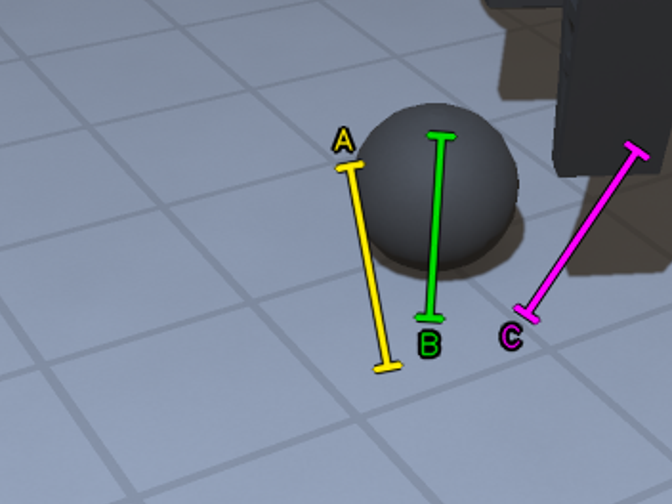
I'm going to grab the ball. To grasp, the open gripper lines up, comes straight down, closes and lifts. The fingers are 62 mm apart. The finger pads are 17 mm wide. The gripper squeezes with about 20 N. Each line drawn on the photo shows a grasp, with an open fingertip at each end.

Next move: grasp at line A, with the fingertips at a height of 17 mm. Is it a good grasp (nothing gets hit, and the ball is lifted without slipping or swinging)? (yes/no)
no
